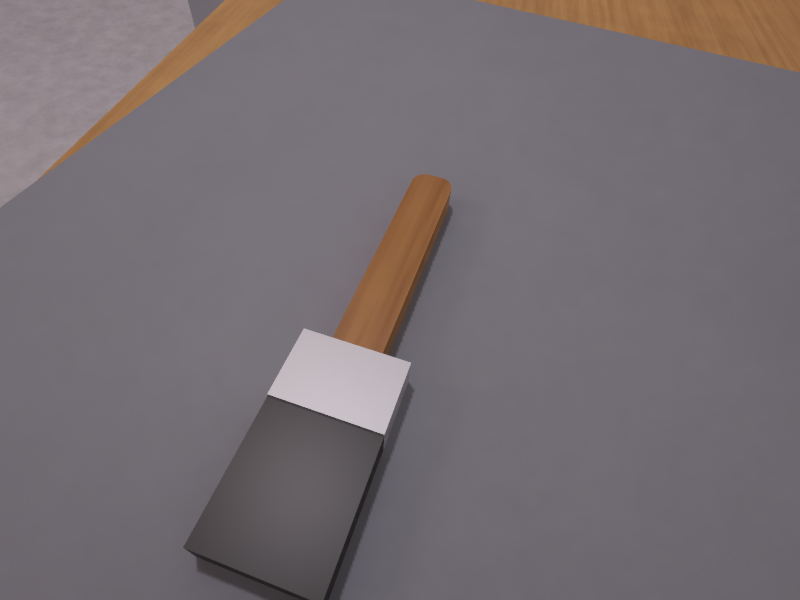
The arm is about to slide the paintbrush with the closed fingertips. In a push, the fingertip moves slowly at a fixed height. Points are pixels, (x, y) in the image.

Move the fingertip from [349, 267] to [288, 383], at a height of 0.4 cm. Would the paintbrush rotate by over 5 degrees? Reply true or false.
true
